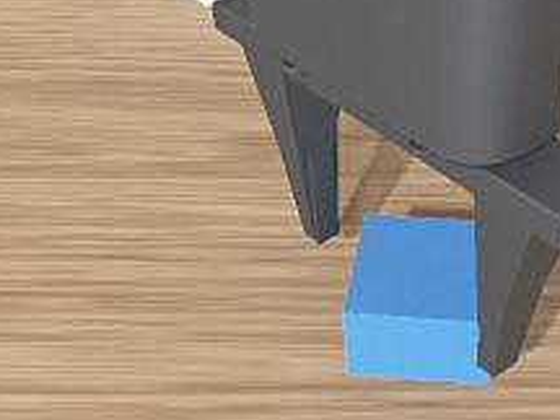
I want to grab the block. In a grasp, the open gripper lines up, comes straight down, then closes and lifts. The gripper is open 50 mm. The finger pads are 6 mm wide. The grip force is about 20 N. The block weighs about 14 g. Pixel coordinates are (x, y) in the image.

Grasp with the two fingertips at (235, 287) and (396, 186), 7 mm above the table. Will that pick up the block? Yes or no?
No
